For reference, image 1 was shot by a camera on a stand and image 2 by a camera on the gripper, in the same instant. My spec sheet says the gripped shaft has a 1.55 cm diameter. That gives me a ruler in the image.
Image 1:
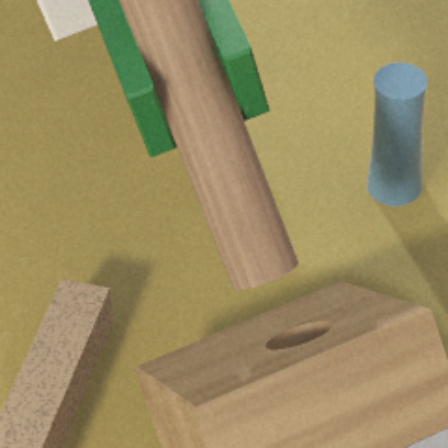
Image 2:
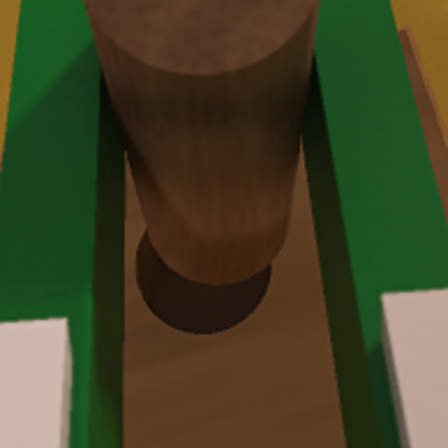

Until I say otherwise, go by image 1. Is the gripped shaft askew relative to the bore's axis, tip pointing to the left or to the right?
Right
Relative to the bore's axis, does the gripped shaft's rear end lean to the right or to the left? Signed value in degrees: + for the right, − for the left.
-3
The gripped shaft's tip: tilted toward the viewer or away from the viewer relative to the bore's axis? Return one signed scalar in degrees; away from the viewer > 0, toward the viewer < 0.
0
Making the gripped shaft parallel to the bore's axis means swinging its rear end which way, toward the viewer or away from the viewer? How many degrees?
0°
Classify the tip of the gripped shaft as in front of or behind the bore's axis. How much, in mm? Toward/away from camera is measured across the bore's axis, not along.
In front, 2.8 mm
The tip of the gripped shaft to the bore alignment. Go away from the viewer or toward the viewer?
Away
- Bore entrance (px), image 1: (299, 335)
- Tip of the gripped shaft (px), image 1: (265, 274)
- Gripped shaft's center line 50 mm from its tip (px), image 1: (182, 61)
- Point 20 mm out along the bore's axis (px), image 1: (271, 251)
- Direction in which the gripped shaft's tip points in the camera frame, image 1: [0.35, 0.93, 0.15]
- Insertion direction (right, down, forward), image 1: [0.30, 0.94, 0.14]
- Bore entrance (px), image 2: (203, 264)
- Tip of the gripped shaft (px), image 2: (218, 211)
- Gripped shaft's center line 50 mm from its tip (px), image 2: (209, 78)
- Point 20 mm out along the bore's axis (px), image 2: (189, 232)
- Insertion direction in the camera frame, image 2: [0.02, 0.29, 0.96]
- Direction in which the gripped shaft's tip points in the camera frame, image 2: [-0.03, 0.30, 0.95]
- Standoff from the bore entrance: 16.0 mm
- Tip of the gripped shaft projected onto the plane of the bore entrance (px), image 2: (227, 239)
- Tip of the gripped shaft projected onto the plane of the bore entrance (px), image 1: (288, 342)
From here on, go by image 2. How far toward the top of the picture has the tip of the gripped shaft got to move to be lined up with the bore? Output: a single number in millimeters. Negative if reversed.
-2.9
